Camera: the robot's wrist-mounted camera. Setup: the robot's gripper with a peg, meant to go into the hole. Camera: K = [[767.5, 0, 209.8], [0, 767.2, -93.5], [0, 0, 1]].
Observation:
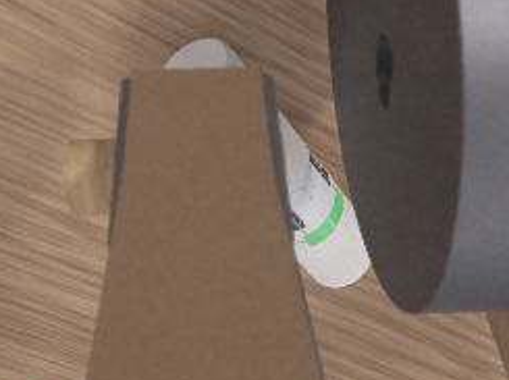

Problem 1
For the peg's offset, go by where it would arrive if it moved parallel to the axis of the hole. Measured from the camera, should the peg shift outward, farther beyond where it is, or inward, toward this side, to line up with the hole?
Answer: Outward

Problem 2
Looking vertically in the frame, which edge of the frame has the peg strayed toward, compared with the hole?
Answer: The bottom edge

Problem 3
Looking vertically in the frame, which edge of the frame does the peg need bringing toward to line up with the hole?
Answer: The top edge

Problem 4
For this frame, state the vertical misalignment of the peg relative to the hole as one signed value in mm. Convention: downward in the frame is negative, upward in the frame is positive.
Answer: -12.8 mm
